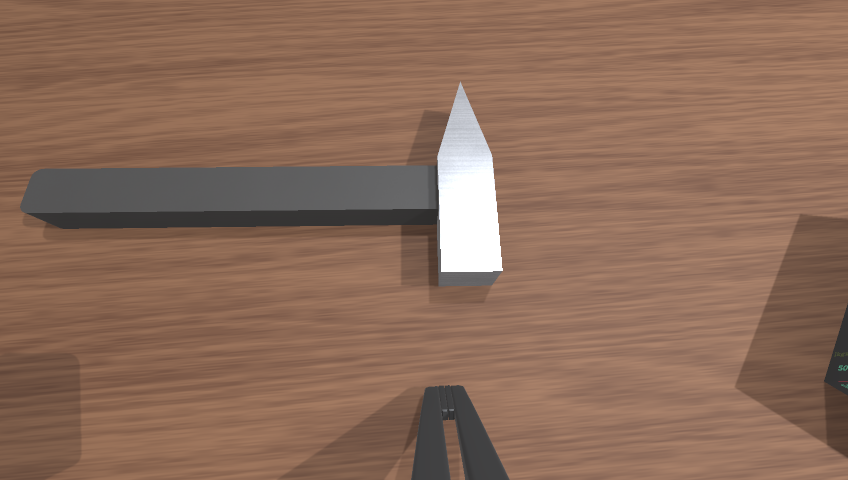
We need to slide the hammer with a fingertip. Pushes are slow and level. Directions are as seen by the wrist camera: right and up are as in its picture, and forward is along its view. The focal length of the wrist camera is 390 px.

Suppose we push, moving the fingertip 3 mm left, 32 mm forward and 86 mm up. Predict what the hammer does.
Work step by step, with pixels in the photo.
The push goes from [444, 389] to [435, 186].
In the photo, it goes mostly up.
The center of mass is at [438, 198].
The push's line passes through the center of mass.
Pushing up, through the center of mass, slides it with almost no turn.
Answer: It slides along with almost no turn.
